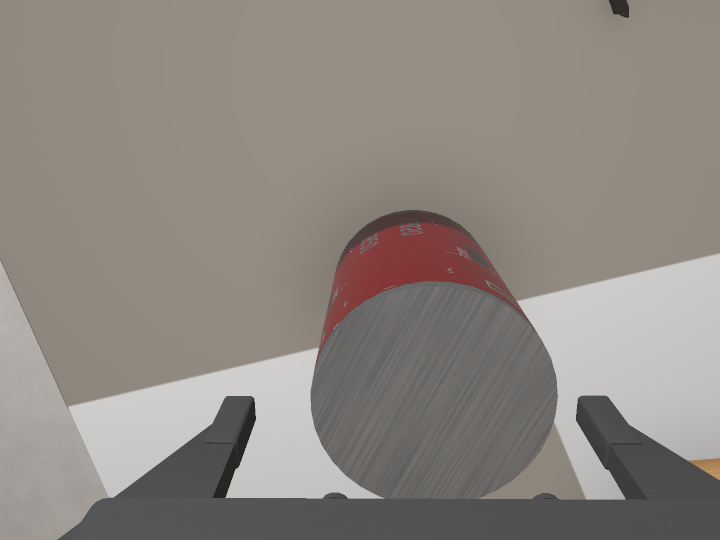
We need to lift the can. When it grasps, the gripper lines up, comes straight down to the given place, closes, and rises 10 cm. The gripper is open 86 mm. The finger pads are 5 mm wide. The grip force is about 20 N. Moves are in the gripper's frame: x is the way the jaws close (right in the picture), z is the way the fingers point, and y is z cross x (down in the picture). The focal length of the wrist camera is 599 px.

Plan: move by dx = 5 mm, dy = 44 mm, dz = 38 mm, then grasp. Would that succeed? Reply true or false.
false

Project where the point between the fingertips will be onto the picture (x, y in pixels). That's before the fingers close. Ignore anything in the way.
[420, 465]

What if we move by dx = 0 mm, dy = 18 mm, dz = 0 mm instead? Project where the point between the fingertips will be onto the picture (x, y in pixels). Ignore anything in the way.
[413, 467]

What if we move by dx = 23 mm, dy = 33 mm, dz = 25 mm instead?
[481, 459]
